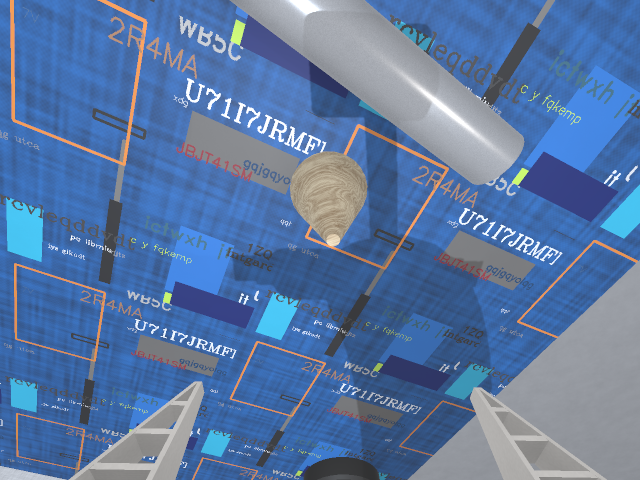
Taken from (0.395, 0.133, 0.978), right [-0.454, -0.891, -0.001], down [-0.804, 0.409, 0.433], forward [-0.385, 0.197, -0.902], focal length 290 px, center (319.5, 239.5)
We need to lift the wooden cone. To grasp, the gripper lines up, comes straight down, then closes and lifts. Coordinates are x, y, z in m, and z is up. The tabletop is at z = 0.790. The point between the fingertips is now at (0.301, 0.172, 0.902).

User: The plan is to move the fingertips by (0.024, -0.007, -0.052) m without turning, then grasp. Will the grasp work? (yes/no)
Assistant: no

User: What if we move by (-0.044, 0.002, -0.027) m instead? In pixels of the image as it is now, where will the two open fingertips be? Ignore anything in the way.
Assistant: (269, 393) and (464, 397)

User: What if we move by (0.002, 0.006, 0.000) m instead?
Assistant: (187, 387) and (455, 393)

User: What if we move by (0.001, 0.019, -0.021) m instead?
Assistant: (184, 359) and (409, 364)

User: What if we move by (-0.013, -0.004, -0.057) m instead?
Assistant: (258, 310) and (438, 314)

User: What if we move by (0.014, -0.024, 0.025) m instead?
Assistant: (209, 411) and (589, 418)

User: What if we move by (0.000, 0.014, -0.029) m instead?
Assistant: (202, 342) and (416, 346)

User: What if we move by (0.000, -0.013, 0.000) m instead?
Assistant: (230, 376) and (505, 382)
